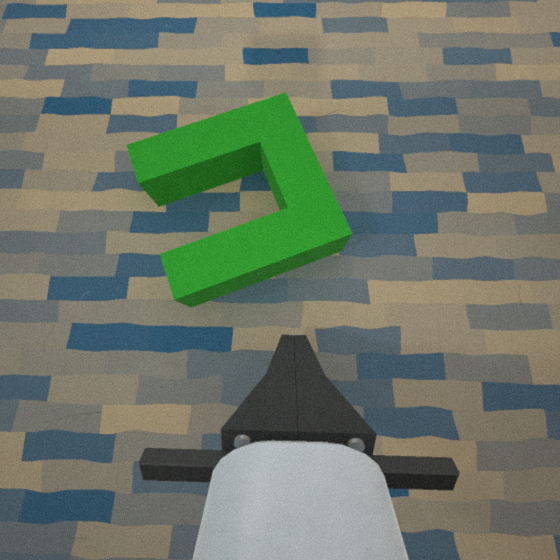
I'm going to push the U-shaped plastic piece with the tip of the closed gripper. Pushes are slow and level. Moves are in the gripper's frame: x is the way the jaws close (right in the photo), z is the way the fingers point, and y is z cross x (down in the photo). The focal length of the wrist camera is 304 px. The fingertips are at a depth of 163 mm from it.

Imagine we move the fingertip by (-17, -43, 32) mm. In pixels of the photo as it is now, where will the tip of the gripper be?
(265, 247)

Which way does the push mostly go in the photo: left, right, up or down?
up

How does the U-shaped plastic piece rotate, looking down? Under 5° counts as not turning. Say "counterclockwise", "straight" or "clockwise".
straight
